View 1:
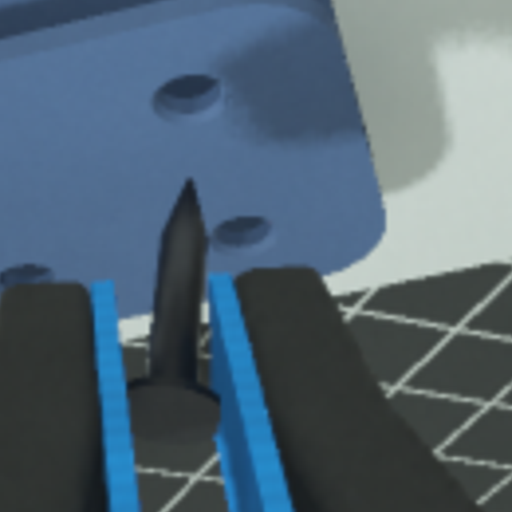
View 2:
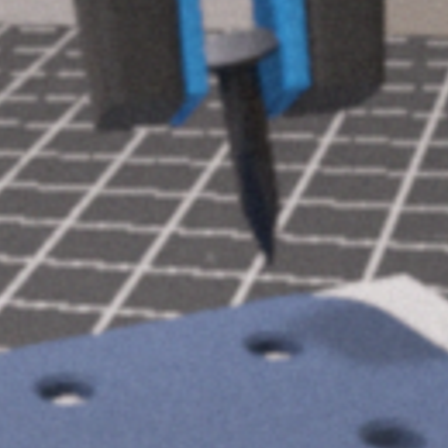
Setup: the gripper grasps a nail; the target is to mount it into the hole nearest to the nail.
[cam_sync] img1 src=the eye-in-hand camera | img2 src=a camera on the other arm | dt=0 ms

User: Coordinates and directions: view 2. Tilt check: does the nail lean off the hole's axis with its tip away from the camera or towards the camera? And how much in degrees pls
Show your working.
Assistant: If it were straight, the nail would be seen about 69° from end-on
It's seen about 66° from end-on
Its tail end leans 69 - 66 = 3° towards the camera, so its tip points away from the camera
Answer: Away, 3 degrees
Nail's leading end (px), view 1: (190, 180)
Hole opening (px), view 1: (190, 100)
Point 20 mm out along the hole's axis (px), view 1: (210, 246)
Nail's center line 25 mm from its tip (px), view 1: (170, 385)
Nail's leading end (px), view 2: (270, 264)
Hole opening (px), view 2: (276, 343)
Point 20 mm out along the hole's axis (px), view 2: (281, 193)
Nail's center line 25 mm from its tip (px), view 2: (237, 72)
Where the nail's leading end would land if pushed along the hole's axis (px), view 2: (267, 345)
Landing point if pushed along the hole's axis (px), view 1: (180, 102)
